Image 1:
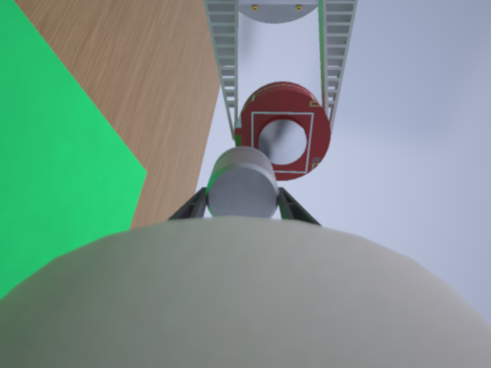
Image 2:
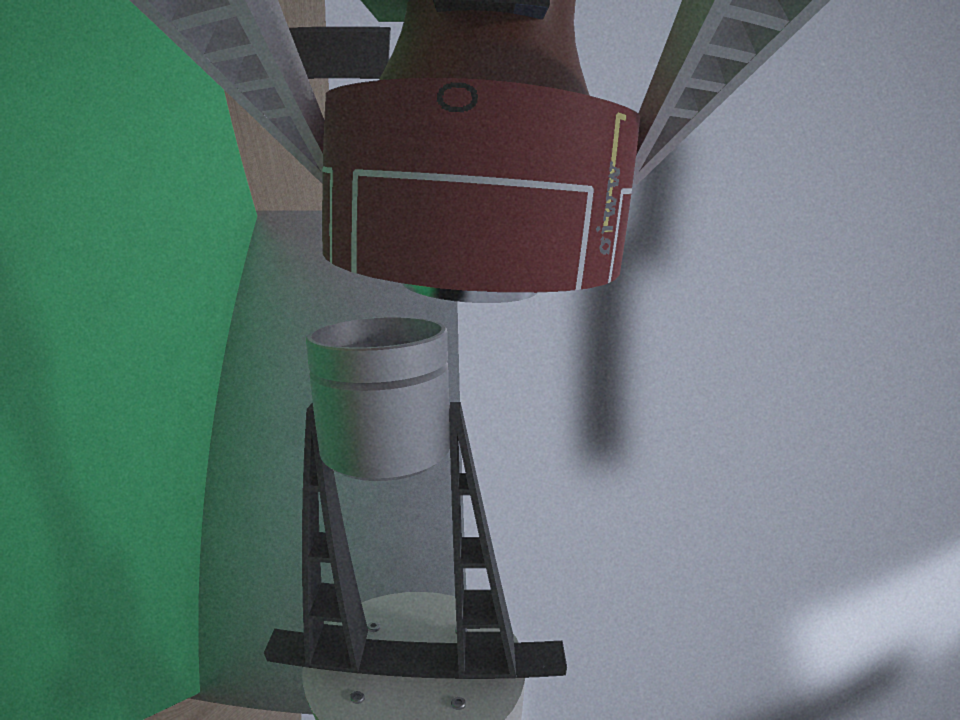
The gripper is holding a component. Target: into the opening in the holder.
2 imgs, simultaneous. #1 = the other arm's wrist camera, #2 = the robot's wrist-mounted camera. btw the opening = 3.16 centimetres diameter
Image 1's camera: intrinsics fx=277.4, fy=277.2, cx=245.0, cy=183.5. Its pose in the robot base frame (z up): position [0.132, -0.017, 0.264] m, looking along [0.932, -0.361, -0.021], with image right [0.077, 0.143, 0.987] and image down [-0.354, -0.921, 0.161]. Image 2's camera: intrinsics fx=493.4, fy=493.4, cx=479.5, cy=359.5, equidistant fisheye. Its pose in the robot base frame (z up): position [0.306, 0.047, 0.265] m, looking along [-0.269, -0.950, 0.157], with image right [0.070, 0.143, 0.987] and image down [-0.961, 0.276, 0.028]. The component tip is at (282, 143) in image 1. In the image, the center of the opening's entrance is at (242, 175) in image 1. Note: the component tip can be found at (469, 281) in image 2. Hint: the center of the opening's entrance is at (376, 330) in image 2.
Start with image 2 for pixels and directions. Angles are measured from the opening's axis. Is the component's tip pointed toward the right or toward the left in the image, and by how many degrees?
Toward the left, 3.6°
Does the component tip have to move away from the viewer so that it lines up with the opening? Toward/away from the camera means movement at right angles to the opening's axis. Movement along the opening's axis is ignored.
yes
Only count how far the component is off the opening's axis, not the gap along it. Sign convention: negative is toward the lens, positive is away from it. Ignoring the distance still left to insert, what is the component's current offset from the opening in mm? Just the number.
-18.4
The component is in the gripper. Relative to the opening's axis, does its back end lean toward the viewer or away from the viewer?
toward
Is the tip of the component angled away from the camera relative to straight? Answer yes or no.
yes
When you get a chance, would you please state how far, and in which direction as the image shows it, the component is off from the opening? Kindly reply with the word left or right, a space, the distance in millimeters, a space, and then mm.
right 20.8 mm
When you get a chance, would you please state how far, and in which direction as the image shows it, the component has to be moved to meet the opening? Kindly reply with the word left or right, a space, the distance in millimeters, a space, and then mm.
left 20.8 mm
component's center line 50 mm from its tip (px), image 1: (279, 119)
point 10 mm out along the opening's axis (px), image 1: (243, 170)
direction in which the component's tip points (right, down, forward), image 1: [-0.08, 0.49, -0.87]
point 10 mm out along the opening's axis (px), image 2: (374, 289)
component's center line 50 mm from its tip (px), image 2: (489, 30)
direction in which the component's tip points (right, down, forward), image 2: [-0.07, 0.91, 0.41]
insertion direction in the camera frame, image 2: [0.01, 0.96, 0.28]
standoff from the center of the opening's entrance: 13.3 mm
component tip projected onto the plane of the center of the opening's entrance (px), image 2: (470, 346)
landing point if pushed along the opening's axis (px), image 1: (285, 148)
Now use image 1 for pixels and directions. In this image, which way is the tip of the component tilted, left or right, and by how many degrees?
Left, 6.2 degrees
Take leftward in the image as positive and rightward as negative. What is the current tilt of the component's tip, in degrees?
6.2°
